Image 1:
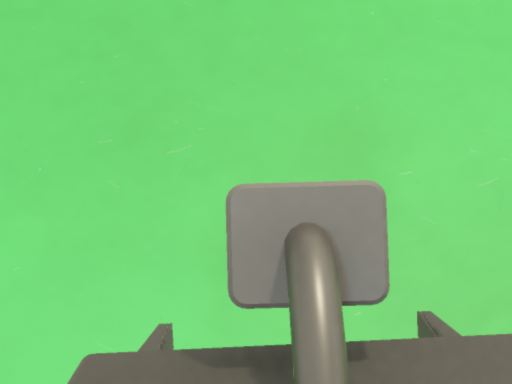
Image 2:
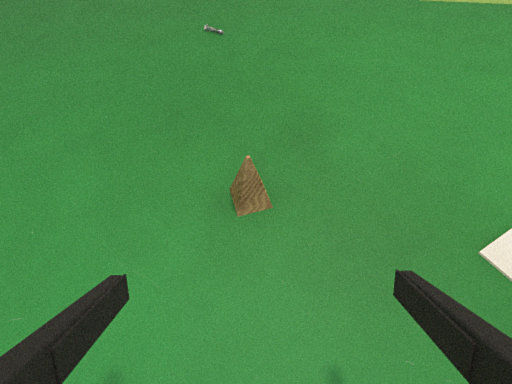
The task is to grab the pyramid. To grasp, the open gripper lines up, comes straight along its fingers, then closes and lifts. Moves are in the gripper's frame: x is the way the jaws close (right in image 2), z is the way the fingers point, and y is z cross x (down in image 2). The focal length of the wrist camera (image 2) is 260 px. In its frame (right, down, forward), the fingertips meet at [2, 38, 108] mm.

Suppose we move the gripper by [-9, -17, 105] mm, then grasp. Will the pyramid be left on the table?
Yes

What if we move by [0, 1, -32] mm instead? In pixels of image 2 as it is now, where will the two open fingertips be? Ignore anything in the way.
[76, 349] and [448, 344]

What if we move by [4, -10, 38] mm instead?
[167, 231] and [367, 227]

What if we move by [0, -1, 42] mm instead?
[163, 243] and [356, 240]

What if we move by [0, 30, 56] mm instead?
[175, 280] and [345, 278]

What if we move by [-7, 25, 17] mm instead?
[137, 312] and [358, 309]

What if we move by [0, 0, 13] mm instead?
[141, 270] and [379, 267]

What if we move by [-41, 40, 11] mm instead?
[65, 348] and [289, 346]
